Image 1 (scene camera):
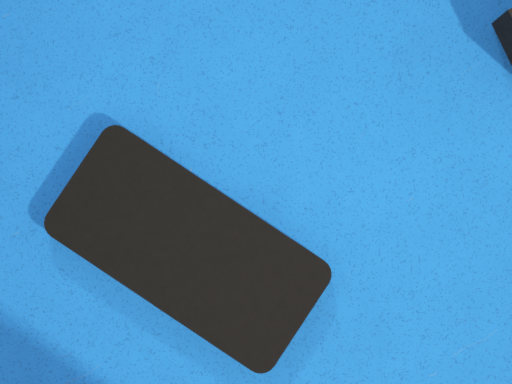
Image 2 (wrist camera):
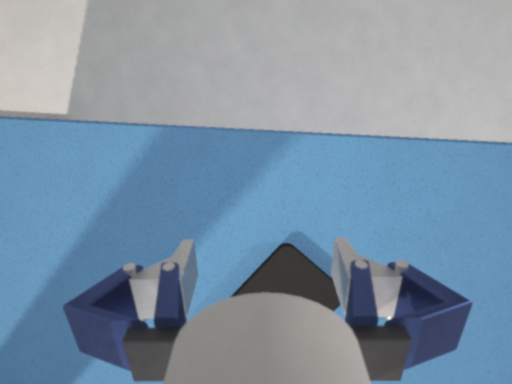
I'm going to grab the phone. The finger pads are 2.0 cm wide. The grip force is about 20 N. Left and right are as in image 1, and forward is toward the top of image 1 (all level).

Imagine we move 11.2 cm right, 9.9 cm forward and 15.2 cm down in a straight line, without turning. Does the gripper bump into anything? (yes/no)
yes
